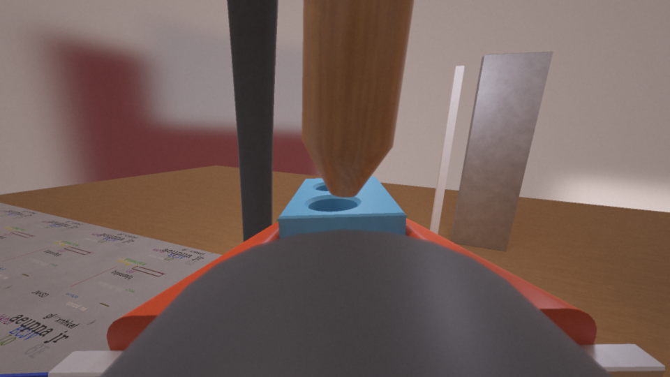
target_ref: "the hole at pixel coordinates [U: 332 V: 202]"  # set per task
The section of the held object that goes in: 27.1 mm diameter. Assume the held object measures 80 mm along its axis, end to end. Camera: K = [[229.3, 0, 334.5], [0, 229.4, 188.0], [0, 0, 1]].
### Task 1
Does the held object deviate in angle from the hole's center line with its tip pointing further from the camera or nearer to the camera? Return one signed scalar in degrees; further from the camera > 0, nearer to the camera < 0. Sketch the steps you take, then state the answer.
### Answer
If it were straight, the held object would be seen about 75° from end-on
It's seen about 69° from end-on
Its back end leans 75 - 69 = 6° nearer to the camera, so its tip points further from the camera
Answer: 6
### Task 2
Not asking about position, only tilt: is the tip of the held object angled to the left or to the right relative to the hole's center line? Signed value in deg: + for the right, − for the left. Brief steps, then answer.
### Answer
Tip at (343, 192)
50 mm back along its center line: (357, 5)
If it were straight, that would be at (338, 14)
The difference has a component of 18.1 px to the right
At about 3.84 px/mm, that's 18.1 / 3.84 = 4.7 mm
Its back end leans asin(4.7 / 50) = 5° that way, so its tip points to the left
Answer: -5
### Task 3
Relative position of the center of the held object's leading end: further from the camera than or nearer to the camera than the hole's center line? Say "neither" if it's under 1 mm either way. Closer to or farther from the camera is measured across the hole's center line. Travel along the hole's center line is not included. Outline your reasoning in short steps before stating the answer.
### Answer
Tip at (343, 192), hole at (332, 202)
Gap along the axis ≈ 18.5 mm
Pushed straight in, it lands at (344, 244)
Its miss has a component of 40.2 px nearer to the camera
Scale that way ≈ 0.82 px/mm
Offset = 40.2 / 0.82 = 49.0 mm
Answer: nearer
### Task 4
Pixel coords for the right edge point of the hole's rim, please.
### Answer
(357, 201)
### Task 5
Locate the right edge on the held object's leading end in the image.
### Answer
(357, 192)
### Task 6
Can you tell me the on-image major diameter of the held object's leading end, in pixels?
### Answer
28
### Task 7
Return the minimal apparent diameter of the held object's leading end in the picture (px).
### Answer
10
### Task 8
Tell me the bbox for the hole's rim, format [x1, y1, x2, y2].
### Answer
[308, 195, 357, 210]
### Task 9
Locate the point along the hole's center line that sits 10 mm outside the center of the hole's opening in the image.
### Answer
(332, 184)
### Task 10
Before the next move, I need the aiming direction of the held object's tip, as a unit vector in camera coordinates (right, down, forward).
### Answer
[-0.06, 0.94, 0.34]
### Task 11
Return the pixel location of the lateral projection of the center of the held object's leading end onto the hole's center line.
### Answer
(331, 168)
